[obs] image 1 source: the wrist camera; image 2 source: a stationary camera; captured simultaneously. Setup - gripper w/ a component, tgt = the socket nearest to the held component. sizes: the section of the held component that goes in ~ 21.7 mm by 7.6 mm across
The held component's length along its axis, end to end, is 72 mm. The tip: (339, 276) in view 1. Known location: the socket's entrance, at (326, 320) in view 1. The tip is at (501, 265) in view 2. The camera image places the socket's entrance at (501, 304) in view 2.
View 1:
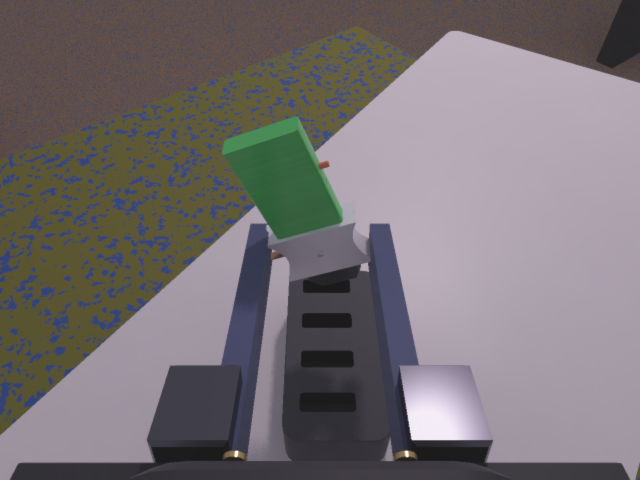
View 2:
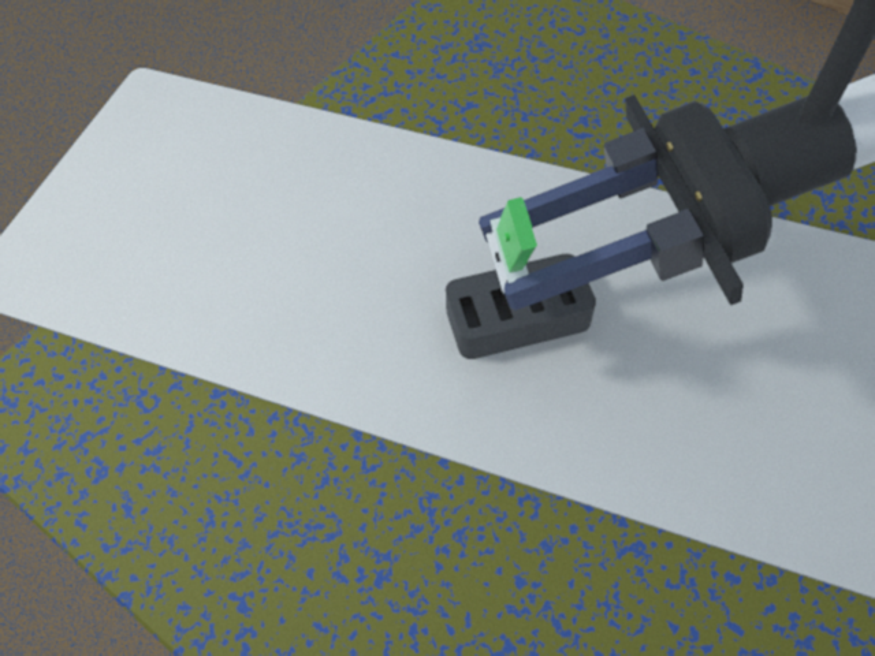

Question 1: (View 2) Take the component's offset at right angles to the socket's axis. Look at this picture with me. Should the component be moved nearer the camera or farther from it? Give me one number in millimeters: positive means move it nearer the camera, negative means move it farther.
+4.4 mm

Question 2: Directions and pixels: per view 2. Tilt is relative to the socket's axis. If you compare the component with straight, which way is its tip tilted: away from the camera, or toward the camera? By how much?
Away from the camera, 20 degrees

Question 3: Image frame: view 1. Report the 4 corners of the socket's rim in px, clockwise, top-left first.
(302, 313), (351, 313), (352, 328), (301, 328)

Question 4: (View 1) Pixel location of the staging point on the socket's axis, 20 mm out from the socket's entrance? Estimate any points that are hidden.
(327, 293)

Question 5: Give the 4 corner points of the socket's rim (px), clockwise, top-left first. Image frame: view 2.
(489, 290), (502, 287), (513, 318), (500, 321)

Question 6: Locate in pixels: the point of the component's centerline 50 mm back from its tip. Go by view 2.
(515, 237)

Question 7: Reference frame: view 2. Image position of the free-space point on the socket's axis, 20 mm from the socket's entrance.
(502, 284)

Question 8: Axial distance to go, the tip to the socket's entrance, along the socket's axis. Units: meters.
0.0317 m

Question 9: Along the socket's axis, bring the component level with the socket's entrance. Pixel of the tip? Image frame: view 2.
(499, 297)

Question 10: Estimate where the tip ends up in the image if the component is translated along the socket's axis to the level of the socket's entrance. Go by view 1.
(337, 321)
